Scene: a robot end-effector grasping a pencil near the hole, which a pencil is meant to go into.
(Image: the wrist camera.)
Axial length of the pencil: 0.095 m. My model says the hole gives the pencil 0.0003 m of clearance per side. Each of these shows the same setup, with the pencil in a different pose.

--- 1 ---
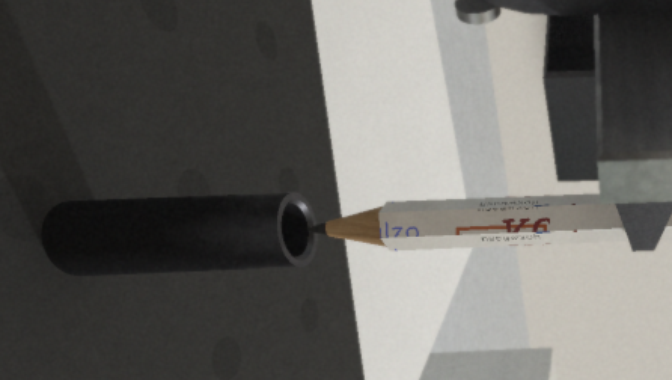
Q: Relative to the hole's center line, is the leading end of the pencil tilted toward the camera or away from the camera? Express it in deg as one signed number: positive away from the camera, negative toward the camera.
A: 0
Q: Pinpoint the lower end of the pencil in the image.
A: [309, 229]
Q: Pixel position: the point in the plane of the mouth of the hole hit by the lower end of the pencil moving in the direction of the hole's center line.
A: [298, 229]
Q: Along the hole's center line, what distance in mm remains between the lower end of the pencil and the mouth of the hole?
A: 2.1 mm

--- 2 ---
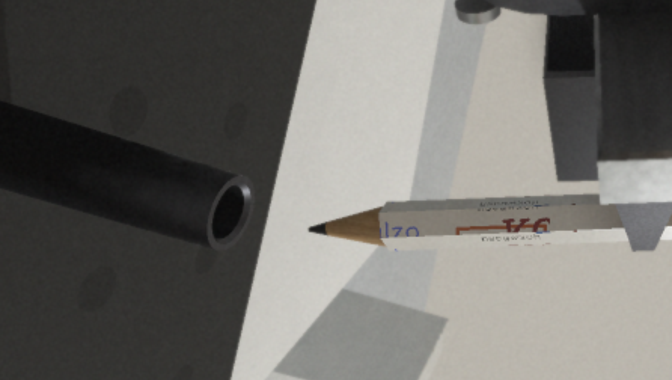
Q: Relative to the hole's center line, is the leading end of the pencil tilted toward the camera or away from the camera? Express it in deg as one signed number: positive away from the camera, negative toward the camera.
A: 9
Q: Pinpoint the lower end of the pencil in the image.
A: [309, 229]
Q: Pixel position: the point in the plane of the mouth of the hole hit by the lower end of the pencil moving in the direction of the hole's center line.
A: [246, 210]
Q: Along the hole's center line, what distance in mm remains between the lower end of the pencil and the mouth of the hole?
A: 11.8 mm

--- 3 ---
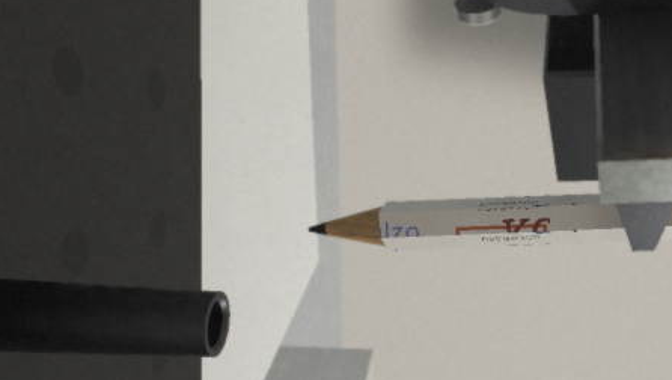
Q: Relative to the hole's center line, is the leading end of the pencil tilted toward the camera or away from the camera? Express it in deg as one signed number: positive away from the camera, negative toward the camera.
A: 16
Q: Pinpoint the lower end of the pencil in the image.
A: [309, 229]
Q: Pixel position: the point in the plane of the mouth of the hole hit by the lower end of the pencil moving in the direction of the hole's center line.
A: [183, 218]
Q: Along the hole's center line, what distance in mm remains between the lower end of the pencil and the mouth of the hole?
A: 20.9 mm
